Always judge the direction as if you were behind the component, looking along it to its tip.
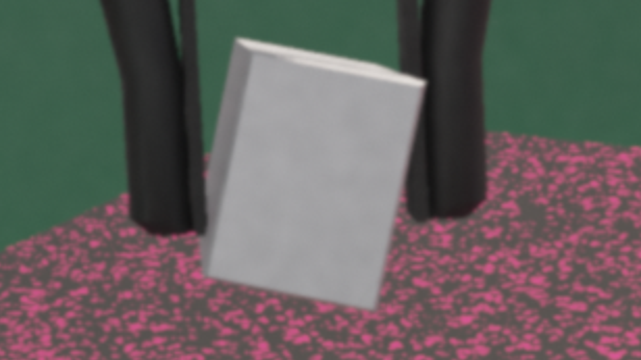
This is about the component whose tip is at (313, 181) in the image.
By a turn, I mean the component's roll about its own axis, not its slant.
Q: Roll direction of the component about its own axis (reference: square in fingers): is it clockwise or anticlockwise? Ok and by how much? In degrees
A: 15° anticlockwise
